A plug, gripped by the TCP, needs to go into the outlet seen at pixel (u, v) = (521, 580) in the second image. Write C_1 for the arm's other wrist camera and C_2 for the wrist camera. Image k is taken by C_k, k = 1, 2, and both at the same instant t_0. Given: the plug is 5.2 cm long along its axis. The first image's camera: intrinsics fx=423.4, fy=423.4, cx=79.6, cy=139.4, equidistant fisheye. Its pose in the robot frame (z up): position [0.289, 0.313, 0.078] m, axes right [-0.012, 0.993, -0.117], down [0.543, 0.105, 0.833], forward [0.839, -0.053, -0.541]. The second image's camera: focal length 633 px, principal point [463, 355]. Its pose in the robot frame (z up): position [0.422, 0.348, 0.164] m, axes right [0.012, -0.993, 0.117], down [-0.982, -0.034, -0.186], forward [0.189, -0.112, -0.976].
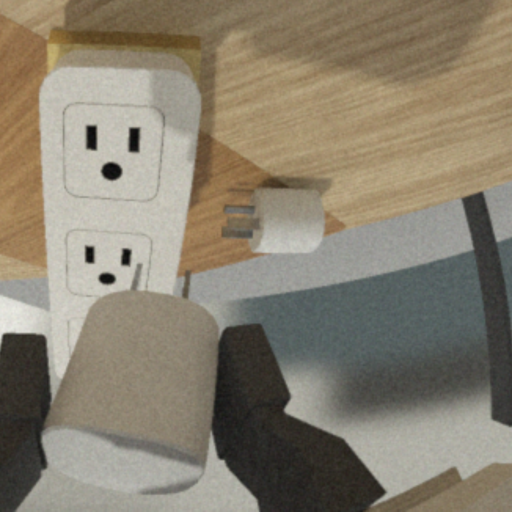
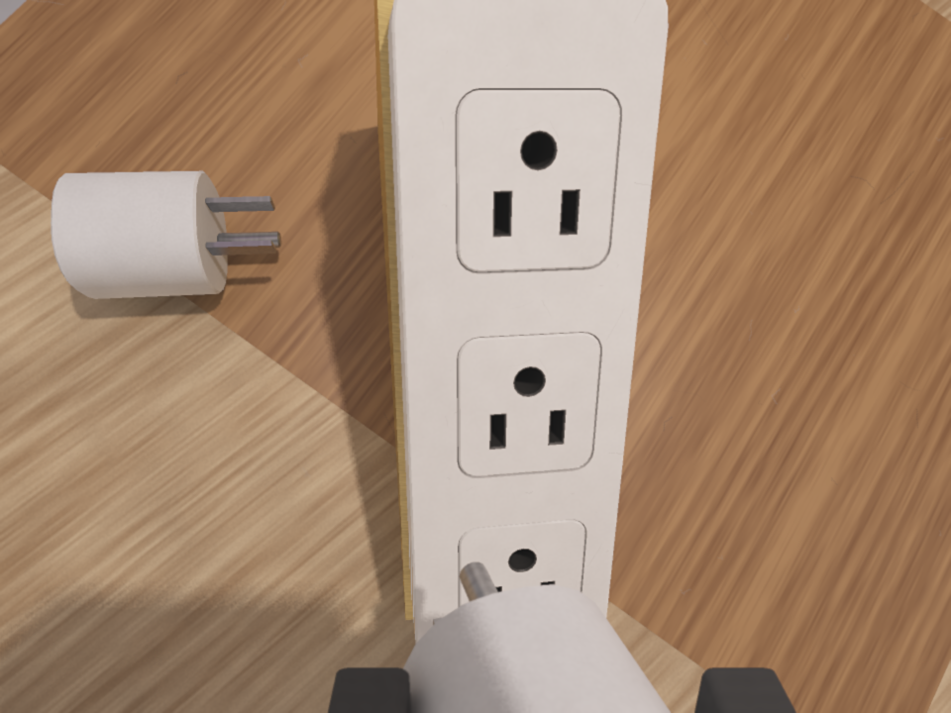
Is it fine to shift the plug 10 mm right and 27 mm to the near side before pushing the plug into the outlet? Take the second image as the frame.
No. That move goes the wrong way. Tilt the plug's rear end 8° left, pivoting on its tip. Move the plug 10 mm right and 27 mm to the far side. Then slide it straight in.
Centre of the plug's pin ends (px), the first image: [160, 287]
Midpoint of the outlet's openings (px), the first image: [112, 154]
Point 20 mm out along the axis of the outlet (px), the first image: [106, 188]
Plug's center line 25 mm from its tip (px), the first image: [145, 361]
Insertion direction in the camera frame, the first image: [0.14, -0.41, 0.90]
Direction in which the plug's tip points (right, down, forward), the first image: [0.28, -0.43, 0.86]
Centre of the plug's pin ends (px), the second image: [472, 599]
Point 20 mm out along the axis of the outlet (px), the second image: [543, 648]
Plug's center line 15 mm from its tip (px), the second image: [501, 667]
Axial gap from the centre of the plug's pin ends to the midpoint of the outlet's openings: 30 mm
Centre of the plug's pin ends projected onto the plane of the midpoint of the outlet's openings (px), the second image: [450, 499]
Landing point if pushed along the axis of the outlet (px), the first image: [159, 223]
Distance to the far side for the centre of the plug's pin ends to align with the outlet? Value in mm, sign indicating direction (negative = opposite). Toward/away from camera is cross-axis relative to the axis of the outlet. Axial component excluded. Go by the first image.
-25
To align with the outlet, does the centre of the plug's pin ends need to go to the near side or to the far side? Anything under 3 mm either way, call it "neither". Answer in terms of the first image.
Near side
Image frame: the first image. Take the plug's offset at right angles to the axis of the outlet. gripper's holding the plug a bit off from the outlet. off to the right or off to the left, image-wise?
to the right
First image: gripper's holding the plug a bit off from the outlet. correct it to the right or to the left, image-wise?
to the left
